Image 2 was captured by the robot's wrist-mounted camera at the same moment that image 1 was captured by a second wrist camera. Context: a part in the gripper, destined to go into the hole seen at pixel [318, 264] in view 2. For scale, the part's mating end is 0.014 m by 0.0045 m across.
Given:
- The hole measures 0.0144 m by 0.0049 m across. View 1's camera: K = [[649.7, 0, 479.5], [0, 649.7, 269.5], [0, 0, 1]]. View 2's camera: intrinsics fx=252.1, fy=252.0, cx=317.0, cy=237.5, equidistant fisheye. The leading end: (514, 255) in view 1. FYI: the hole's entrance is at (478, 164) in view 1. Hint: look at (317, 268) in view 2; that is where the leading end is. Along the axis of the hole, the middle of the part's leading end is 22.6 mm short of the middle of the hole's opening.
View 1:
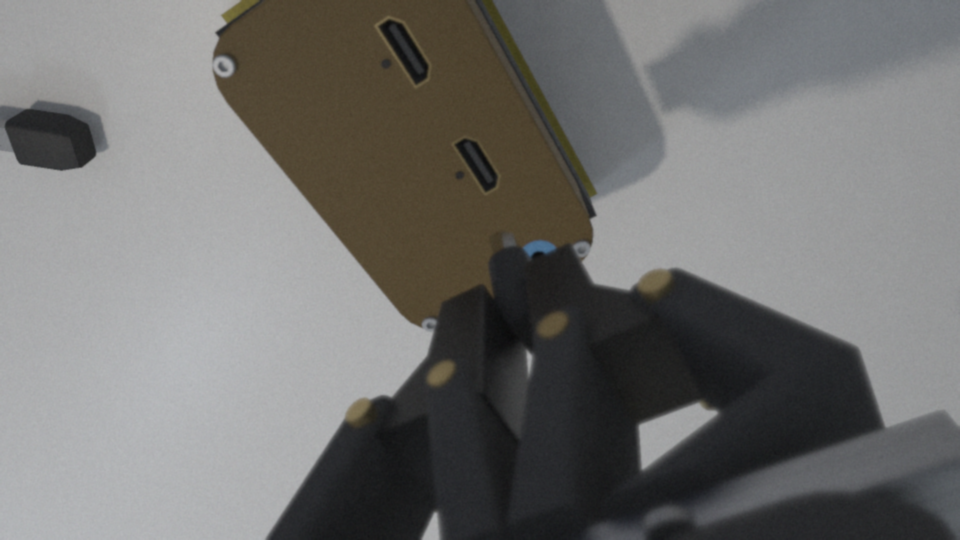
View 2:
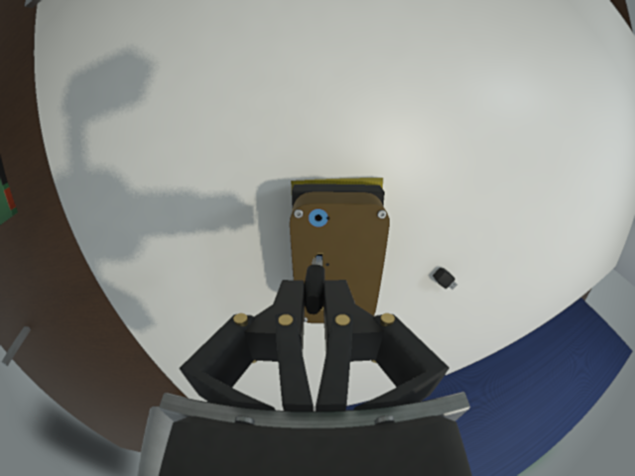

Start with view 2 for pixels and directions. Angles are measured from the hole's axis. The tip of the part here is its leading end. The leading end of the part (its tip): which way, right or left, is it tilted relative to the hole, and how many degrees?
Right, 2°
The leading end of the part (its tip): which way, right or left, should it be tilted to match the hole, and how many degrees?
Left, 2°
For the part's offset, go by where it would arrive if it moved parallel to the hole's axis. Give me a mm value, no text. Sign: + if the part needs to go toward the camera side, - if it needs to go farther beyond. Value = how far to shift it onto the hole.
-13.0
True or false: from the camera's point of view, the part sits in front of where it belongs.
True
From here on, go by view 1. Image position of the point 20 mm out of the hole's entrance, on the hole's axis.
(481, 202)
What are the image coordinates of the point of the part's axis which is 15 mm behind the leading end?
(524, 295)
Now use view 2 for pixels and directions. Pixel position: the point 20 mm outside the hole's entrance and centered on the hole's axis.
(317, 285)
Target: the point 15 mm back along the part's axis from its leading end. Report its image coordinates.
(315, 286)
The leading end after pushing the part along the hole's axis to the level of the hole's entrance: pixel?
(318, 245)
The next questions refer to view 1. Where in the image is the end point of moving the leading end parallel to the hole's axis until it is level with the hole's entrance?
(507, 206)
